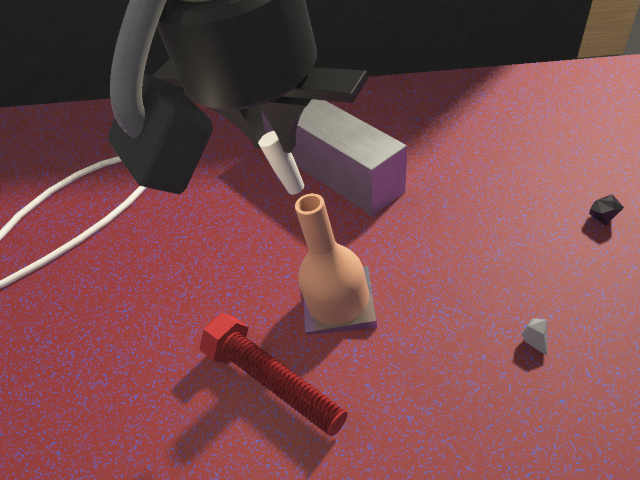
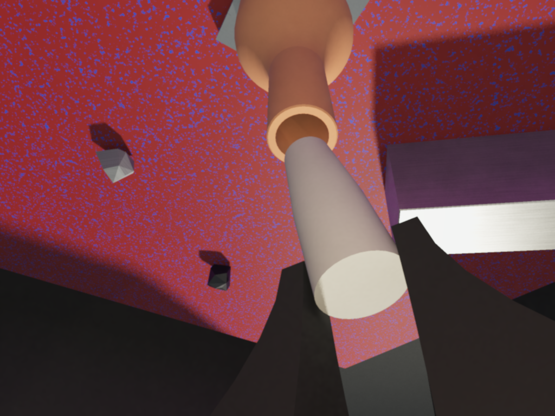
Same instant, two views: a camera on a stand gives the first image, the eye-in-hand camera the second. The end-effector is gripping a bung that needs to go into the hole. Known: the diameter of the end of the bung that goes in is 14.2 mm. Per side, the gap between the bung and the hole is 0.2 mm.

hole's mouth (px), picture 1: (309, 203)
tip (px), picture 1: (296, 188)
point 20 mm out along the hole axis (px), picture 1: (302, 181)
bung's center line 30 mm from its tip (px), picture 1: (276, 151)
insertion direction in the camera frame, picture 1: [0.20, 0.67, 0.72]
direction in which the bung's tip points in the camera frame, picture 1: [0.36, 0.69, 0.63]
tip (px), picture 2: (307, 158)
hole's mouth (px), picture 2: (302, 137)
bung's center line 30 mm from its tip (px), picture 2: (344, 244)
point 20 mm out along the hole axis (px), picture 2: (306, 183)
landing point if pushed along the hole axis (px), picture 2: (303, 120)
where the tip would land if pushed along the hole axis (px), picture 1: (302, 207)

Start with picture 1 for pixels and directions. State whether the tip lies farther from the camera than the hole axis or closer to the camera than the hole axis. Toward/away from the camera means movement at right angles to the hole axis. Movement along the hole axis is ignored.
closer

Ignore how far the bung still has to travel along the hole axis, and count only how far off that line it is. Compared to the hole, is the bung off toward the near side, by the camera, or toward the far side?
Toward the near side, 1.6 mm.

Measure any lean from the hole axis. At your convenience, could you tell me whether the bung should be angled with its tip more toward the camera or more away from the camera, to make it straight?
Away

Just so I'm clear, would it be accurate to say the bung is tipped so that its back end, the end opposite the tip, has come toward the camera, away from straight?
No

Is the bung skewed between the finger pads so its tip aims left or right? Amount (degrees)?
right, 10°

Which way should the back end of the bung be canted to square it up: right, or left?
It should be canted right.

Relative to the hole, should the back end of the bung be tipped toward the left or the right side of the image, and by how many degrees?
Toward the right side, 8 degrees
